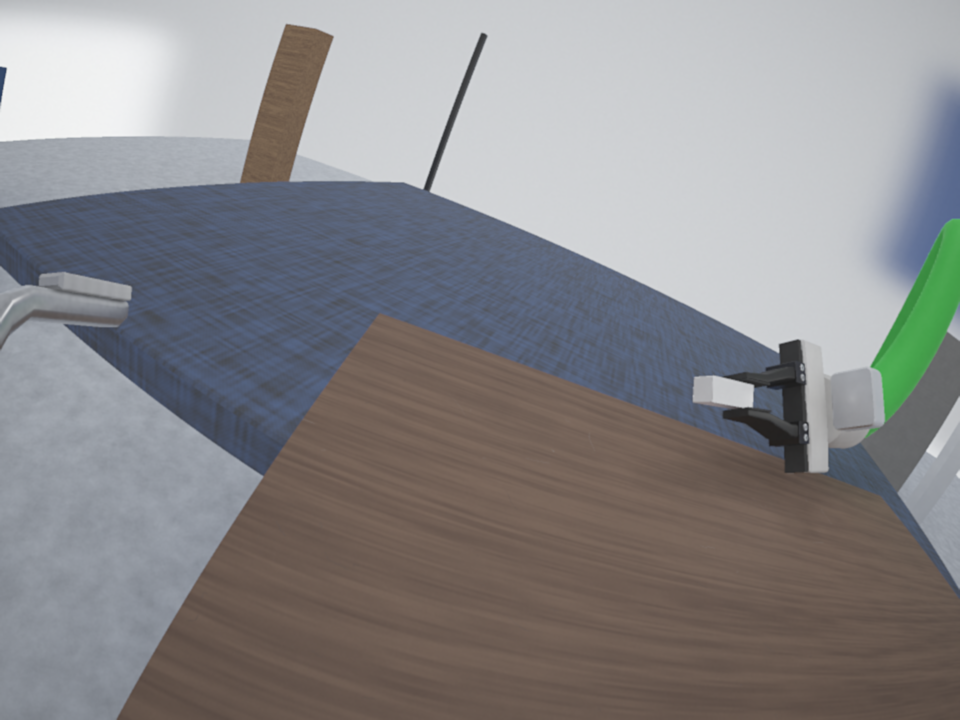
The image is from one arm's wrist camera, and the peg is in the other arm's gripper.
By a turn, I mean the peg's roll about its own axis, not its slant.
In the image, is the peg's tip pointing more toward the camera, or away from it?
toward
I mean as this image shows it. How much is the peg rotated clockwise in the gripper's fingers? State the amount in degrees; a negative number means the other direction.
6
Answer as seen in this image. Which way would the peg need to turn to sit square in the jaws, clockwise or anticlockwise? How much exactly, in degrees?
6 degrees anticlockwise
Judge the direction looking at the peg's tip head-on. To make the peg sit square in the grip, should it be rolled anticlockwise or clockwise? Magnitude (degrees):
6 degrees anticlockwise
